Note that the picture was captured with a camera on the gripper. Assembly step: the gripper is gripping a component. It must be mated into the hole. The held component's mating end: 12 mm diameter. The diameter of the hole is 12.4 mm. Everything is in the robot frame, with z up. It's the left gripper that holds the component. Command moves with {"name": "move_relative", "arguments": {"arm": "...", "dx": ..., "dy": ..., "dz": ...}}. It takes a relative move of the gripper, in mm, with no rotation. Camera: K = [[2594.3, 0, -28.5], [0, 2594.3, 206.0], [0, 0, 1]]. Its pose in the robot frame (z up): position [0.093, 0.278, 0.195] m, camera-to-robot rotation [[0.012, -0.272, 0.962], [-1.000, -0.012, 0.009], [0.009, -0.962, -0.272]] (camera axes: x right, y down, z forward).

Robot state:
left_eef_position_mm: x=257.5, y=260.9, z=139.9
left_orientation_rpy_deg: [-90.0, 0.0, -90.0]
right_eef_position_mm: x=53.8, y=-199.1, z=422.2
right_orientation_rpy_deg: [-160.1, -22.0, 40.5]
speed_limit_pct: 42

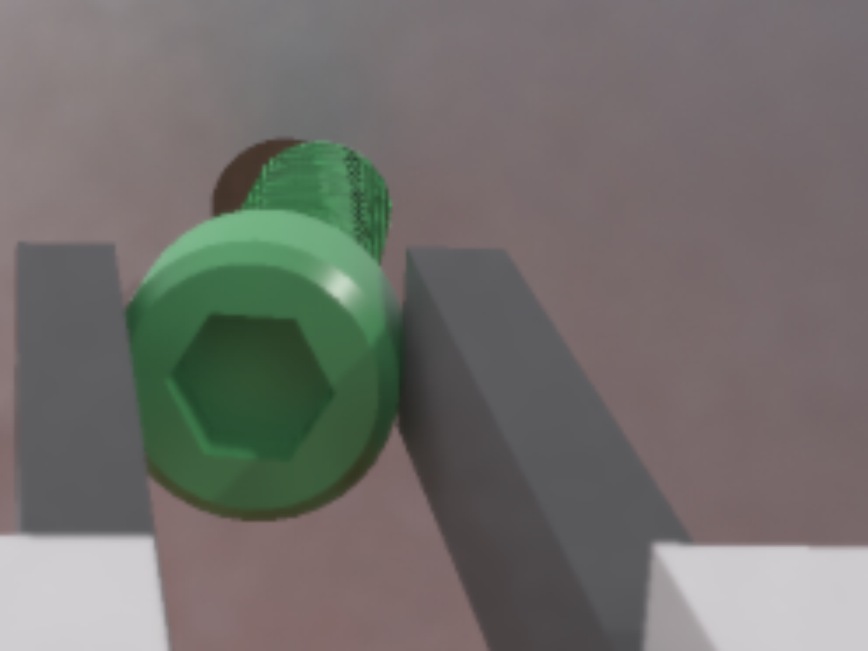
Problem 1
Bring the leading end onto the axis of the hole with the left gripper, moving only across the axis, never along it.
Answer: {"name": "move_relative", "arguments": {"arm": "left", "dx": 0.0, "dy": 2.4, "dz": -1.9}}

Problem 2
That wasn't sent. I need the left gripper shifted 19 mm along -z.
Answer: {"name": "move_relative", "arguments": {"arm": "left", "dx": 0.0, "dy": 0.0, "dz": -19.0}}
